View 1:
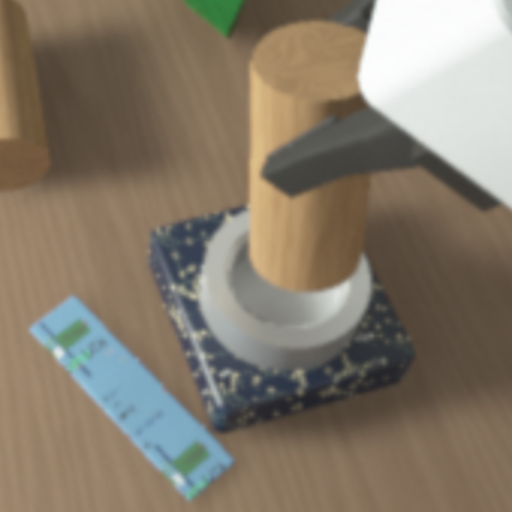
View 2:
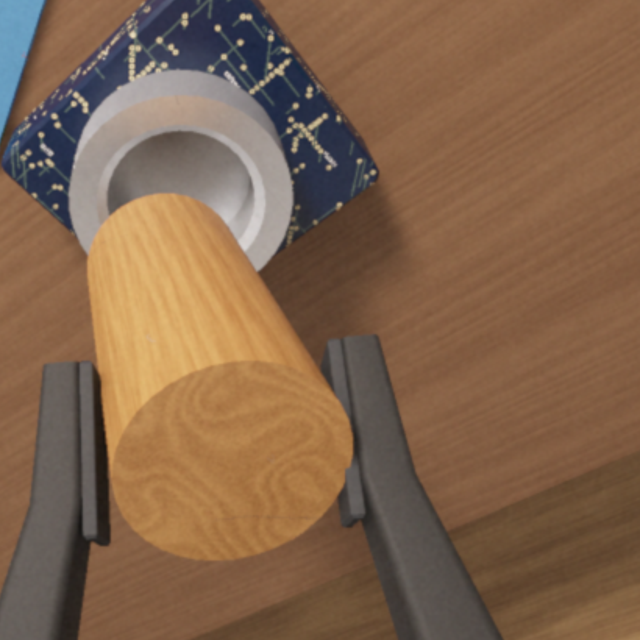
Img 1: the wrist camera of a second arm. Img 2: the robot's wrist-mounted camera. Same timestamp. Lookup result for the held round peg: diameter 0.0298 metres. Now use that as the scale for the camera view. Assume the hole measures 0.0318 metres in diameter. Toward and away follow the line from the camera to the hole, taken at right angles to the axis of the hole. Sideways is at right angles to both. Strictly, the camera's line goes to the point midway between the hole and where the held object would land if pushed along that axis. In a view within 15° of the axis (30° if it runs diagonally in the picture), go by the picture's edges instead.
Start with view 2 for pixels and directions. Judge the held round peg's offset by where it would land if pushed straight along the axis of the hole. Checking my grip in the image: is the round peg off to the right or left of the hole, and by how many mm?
Left, 3.6 mm

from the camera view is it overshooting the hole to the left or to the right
to the left

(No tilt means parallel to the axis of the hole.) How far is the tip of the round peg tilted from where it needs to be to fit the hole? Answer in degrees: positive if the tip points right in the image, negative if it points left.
-8.0°

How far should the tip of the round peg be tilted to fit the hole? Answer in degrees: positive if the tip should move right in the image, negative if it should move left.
+8.0°

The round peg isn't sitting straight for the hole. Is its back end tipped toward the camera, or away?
Toward

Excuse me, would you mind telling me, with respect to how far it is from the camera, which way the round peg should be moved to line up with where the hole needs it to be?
Nearer the camera

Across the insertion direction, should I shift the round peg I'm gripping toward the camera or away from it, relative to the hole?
I should shift it toward the camera.
